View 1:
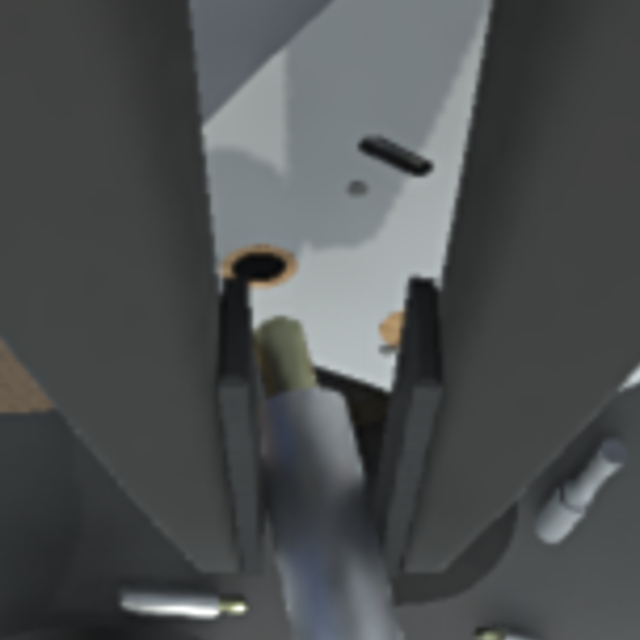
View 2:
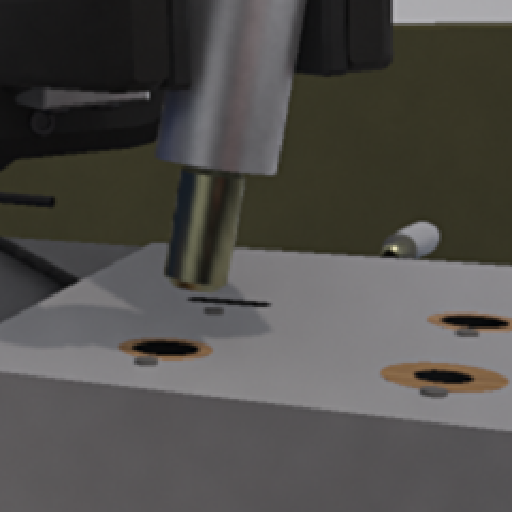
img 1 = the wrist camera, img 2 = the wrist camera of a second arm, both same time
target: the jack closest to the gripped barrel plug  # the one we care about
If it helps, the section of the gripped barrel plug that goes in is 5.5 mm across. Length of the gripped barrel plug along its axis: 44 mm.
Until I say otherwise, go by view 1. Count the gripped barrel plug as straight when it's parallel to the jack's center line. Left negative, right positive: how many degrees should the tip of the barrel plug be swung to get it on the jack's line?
8°

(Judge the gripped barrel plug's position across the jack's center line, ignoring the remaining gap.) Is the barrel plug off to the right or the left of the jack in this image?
The right

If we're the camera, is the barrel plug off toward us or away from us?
away from us

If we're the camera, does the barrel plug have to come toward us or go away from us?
toward us
